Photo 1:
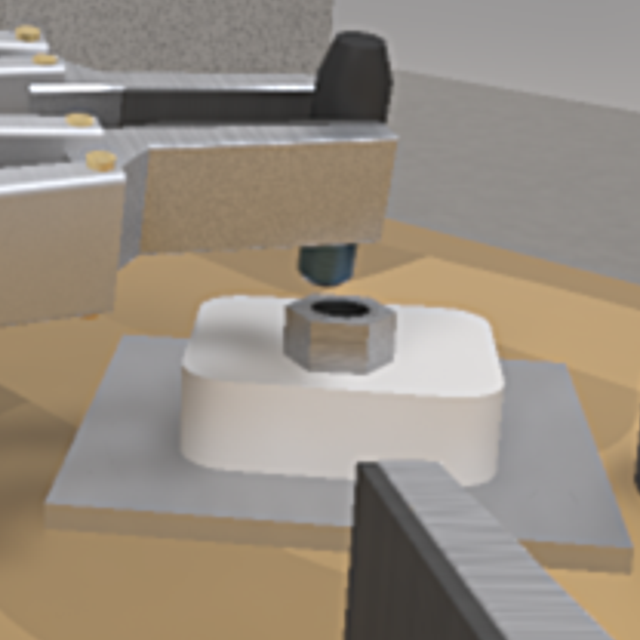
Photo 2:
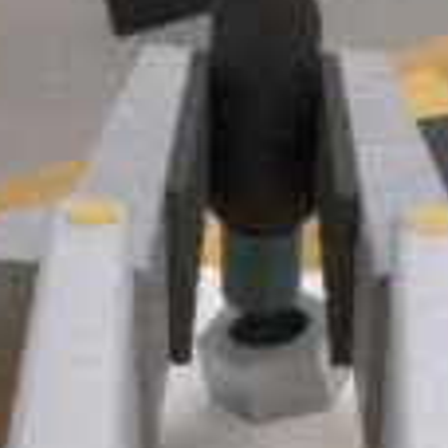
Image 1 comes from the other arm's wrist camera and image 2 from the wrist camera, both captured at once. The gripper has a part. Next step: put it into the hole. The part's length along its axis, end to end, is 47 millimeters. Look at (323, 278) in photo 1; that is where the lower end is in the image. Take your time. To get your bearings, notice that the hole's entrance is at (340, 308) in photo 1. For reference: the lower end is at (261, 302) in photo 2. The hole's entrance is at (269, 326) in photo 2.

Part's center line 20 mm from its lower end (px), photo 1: (339, 179)
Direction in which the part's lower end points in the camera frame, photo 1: [-0.10, 0.90, 0.42]
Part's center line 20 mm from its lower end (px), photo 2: (262, 164)
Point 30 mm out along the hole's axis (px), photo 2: (225, 128)
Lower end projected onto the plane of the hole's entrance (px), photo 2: (269, 341)
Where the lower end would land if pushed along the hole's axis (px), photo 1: (321, 310)
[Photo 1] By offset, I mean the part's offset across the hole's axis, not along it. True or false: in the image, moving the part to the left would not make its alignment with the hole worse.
False
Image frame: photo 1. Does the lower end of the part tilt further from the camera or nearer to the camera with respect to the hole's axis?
Further
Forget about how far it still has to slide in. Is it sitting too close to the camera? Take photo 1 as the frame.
Yes
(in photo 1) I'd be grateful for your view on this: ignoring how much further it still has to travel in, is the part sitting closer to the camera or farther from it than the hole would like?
closer
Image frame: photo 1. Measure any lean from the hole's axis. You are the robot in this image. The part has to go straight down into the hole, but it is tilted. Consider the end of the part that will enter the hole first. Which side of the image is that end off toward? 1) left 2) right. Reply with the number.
1
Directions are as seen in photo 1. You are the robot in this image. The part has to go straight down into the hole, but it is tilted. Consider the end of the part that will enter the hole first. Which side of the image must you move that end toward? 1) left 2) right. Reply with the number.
2
